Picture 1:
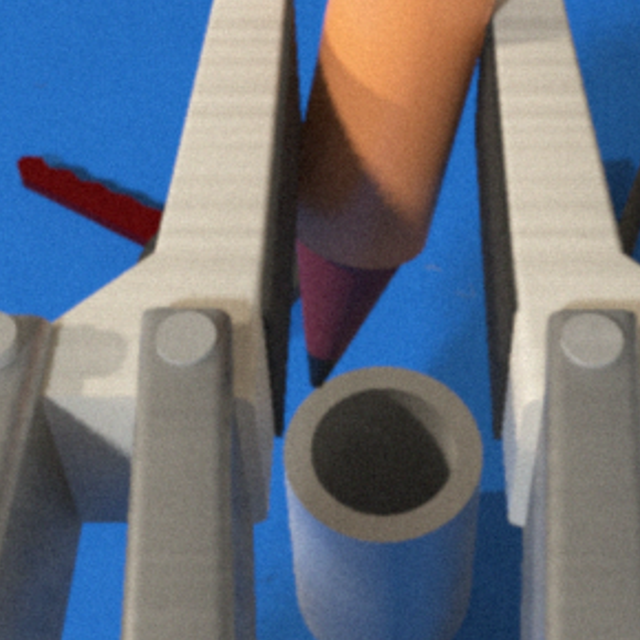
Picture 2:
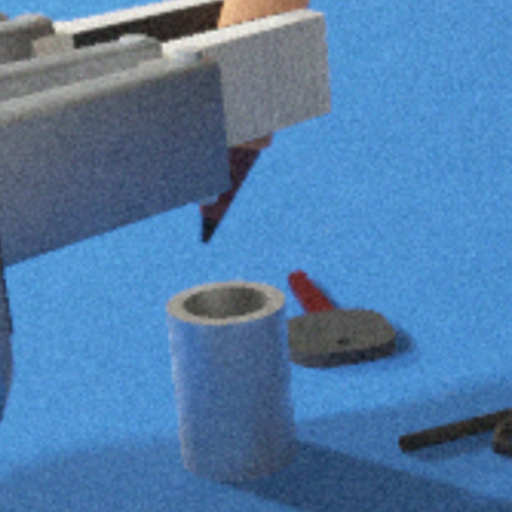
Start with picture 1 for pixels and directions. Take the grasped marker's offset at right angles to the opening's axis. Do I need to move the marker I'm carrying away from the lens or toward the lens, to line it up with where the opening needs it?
I need to move it toward the lens.
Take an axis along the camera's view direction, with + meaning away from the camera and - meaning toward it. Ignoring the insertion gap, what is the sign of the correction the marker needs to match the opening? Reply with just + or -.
-
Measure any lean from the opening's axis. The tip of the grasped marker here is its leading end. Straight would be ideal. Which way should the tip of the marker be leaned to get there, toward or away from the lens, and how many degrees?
Away from the lens, 14°
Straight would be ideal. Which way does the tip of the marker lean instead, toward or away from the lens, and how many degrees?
Toward the lens, 14°
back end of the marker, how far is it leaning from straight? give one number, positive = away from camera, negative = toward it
+14°
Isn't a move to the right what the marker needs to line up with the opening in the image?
Yes
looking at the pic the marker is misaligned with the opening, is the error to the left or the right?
to the left
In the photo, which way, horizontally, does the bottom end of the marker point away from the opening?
Left
